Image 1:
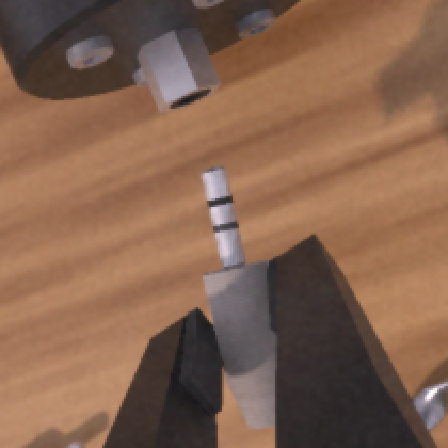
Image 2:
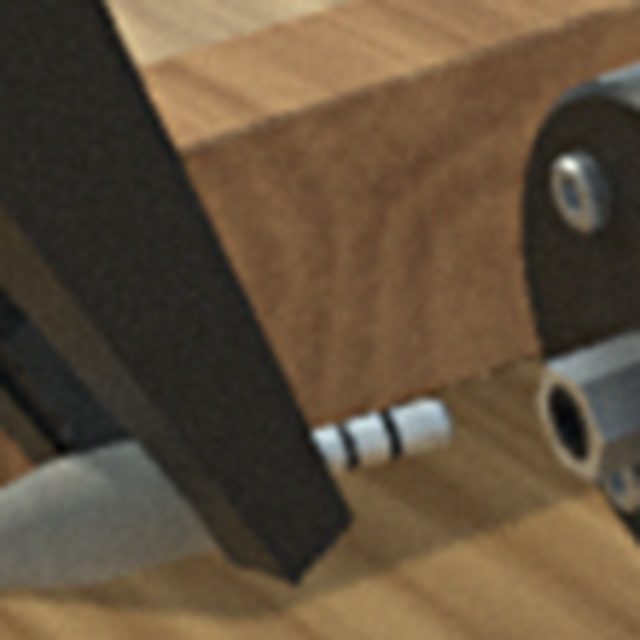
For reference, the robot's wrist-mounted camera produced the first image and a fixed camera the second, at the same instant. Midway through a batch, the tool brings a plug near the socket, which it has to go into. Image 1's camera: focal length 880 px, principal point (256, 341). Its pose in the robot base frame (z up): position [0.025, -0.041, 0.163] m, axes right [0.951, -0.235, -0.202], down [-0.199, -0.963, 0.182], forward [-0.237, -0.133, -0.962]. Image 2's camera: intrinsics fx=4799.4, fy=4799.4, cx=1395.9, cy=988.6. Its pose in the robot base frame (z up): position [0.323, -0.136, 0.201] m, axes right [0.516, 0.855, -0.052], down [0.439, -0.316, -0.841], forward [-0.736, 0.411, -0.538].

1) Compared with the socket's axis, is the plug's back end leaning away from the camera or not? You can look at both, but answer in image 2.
yes

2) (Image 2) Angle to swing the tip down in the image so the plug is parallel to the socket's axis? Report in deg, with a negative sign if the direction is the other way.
-5

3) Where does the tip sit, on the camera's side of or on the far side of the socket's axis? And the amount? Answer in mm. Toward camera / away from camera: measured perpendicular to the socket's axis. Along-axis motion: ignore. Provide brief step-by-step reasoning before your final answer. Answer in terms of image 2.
Image 2: tip at (446, 420), socket at (569, 423)
Image 1: tip at (212, 168), socket at (190, 98)
Let g be the gap along the axis, d the offset away from image 2's camera, and s the offset downward in image 2
s ≈ -3.5 mm
In image 2 it looks 8.7 mm out along the axis: 0.9 g + 0.43 d = 8.7
In image 1 it looks -0.8 mm across the axis (right is positive): -0.76 d + 0.65 s = -0.8
Solving: g = 10.6 mm, d = -1.9 mm
Answer: camera's side, 1.9 mm
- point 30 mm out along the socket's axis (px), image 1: (271, 295)
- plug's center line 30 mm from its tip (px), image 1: (259, 377)
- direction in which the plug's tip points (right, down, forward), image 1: [-0.22, -0.97, -0.14]
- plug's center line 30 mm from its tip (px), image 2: (65, 525)
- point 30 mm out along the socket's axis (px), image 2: (229, 551)
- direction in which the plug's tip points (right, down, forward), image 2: [0.86, -0.31, 0.40]
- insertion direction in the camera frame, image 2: [0.76, -0.38, 0.52]
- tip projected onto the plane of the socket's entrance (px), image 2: (562, 377)
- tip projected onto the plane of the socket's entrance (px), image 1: (182, 95)

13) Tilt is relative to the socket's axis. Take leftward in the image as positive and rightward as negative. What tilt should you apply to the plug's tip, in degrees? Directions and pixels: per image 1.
10°

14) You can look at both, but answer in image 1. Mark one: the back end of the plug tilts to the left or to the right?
left
